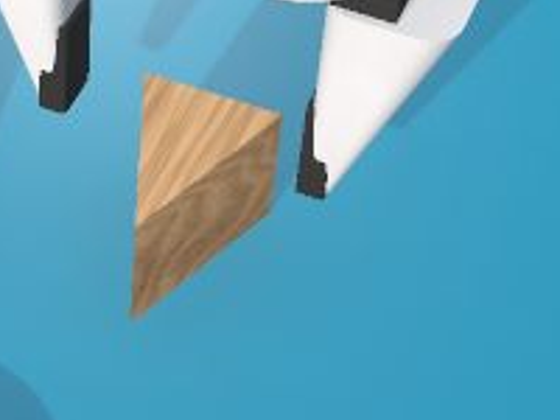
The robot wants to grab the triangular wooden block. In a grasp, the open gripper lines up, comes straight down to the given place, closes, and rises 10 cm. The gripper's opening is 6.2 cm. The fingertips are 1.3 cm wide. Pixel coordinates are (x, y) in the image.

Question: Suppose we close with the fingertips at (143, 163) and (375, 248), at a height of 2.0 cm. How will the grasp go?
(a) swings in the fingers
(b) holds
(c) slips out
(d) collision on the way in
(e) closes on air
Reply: d
